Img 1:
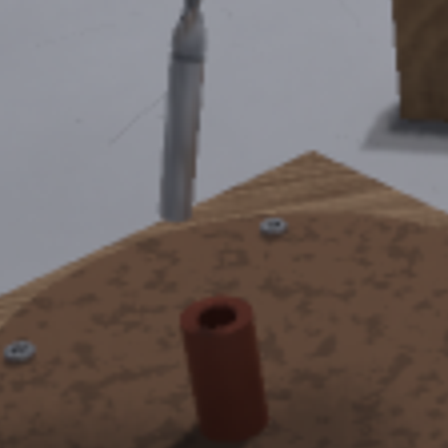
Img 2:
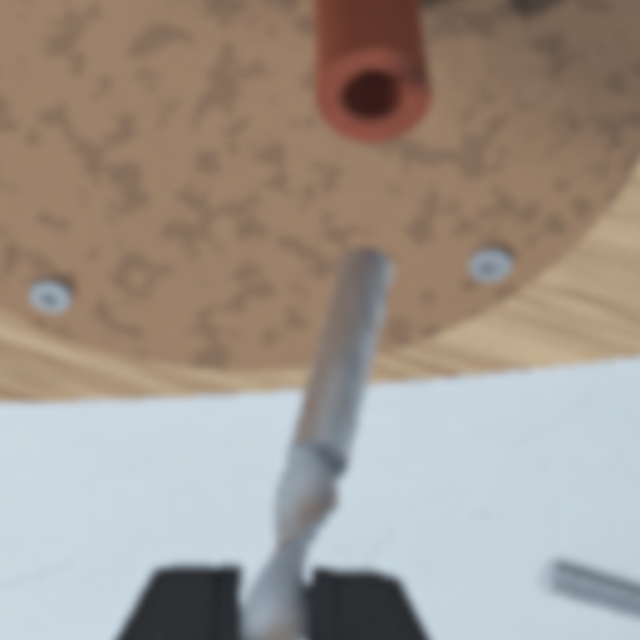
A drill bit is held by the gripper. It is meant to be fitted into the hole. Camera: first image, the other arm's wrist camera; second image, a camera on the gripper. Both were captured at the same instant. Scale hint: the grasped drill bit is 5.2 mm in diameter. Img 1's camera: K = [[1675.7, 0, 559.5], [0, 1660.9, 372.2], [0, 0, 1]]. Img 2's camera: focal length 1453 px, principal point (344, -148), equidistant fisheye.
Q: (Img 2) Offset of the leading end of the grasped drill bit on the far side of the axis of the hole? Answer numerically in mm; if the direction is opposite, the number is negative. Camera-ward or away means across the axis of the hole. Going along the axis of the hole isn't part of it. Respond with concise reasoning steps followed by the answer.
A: Img 2: leading end at (367, 264), hole at (374, 97)
Img 1: leading end at (174, 216), hole at (216, 315)
Let g be the gap along the axis, d the offset away from img 2's camera, and s the offset to the right in img 2
s ≈ -1.9 mm
In img 2 it looks 16.3 mm out along the axis: 0.59 g + 0.8 d + 0.01 s = 16.3
In img 1 it looks 16.7 mm out along the axis: 0.84 g + 0.46 d - 0.28 s = 16.7
Solving: g = 13.5 mm, d = 10.4 mm
=> 10.4

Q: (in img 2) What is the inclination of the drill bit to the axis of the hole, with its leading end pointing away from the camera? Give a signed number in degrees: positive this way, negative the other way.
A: 7

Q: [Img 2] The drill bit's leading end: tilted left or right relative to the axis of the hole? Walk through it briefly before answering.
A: Leading end at (367, 264)
30 mm back along its center line: (312, 481)
If it were straight, that would be at (383, 508)
The difference has a component of 68.0 px left
At about 12.35 px/mm, that's 68.0 / 12.35 = 5.5 mm
Its rear end leans asin(5.5 / 30) = 11° that way, so its leading end points right
=> right
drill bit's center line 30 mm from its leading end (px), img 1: (188, 43)
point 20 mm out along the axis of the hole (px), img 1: (198, 208)
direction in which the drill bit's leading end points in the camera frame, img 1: [-0.19, 0.83, 0.53]
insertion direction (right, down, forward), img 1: [0.02, 0.81, 0.58]
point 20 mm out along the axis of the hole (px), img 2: (384, 228)
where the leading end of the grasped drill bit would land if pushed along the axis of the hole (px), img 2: (361, 176)
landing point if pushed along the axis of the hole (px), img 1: (187, 288)

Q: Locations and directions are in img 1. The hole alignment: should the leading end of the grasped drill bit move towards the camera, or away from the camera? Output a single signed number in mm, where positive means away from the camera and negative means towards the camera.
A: -9.7
